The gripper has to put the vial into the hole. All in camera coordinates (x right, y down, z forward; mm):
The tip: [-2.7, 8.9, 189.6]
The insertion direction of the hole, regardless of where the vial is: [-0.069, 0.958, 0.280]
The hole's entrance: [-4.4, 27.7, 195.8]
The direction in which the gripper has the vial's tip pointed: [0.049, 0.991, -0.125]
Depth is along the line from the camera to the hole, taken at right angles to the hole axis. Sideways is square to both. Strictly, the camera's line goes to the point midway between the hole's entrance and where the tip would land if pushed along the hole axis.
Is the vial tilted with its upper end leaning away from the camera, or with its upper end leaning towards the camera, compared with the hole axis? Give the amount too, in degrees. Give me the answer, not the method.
24° away
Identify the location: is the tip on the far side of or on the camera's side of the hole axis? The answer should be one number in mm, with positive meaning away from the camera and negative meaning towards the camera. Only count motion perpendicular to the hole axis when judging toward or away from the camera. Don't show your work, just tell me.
-0.7
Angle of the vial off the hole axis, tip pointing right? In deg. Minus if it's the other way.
+7
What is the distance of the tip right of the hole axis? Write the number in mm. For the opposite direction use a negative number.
+0.4
